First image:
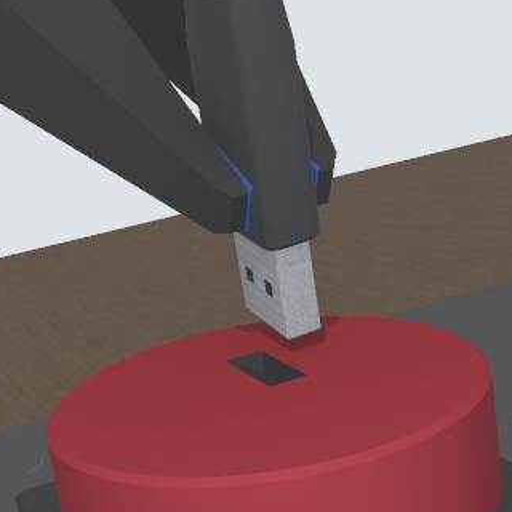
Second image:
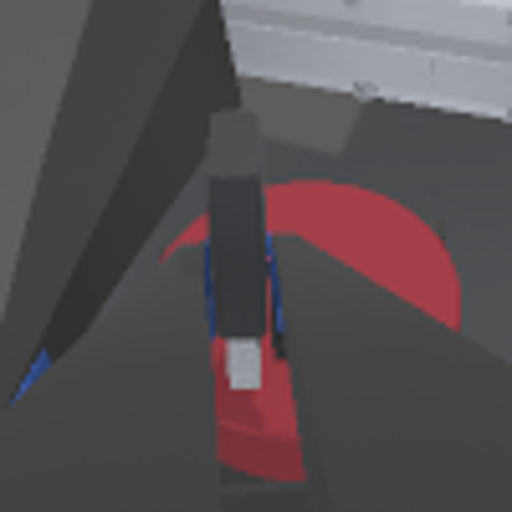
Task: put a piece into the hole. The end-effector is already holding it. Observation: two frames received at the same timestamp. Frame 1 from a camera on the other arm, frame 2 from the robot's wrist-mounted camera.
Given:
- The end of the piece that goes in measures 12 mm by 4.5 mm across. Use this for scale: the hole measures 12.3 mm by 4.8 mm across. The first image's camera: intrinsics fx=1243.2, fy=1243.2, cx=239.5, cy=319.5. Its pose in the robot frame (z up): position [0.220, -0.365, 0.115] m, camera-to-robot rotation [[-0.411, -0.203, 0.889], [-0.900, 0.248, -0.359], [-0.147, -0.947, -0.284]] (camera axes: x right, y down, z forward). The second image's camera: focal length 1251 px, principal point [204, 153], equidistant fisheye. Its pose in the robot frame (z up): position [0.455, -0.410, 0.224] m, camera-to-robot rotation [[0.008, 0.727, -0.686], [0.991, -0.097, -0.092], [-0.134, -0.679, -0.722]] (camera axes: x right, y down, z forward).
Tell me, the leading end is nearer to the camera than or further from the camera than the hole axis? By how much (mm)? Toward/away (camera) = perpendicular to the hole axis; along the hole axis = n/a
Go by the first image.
9 mm further

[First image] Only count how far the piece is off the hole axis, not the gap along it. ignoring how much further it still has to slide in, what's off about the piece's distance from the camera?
it's too far

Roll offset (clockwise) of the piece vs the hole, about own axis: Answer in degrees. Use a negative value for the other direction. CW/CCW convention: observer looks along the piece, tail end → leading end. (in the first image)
+1.1

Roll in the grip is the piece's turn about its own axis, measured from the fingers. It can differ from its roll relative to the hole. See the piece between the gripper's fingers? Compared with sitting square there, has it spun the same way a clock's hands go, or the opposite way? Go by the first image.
It has spun the same way as a clock's hands, by 4.3°.

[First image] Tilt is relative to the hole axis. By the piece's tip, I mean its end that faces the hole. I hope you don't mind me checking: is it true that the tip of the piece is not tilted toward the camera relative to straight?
Yes

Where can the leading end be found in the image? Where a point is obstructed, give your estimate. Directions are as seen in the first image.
[282, 318]

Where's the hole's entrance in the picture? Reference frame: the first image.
[264, 367]

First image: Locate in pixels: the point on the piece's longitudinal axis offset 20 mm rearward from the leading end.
[258, 162]

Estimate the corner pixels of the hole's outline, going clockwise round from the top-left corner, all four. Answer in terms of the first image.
[224, 360], [260, 350], [307, 375], [269, 386]

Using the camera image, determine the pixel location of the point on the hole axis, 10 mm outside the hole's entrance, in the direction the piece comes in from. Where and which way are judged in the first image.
[252, 284]

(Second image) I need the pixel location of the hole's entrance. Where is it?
[287, 326]

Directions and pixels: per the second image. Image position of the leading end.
[245, 358]

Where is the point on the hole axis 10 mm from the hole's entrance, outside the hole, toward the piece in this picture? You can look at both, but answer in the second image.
[281, 287]

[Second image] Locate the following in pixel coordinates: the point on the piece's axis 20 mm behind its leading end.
[240, 260]

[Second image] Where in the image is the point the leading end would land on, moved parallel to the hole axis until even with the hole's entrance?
[247, 369]

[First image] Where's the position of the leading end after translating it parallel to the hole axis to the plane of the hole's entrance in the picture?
[285, 340]

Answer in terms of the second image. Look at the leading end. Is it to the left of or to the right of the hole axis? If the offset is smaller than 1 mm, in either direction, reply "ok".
Left
